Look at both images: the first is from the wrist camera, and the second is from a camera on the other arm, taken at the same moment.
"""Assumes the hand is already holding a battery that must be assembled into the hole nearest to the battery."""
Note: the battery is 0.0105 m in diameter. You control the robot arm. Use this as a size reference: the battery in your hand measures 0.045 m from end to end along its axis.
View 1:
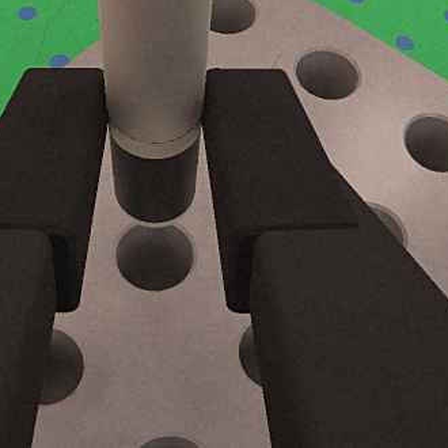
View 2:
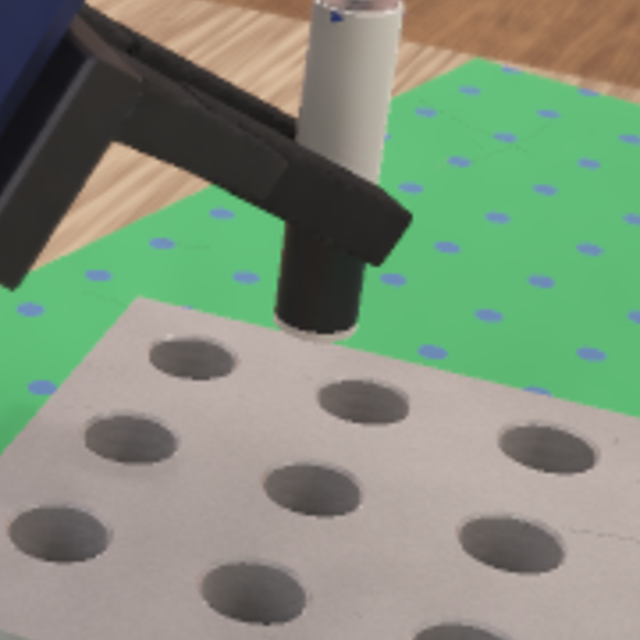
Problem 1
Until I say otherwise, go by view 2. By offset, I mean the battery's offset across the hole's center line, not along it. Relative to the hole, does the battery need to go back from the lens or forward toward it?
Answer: Back from the lens, 1.6 mm.
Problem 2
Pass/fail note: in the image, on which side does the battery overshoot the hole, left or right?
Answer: Left
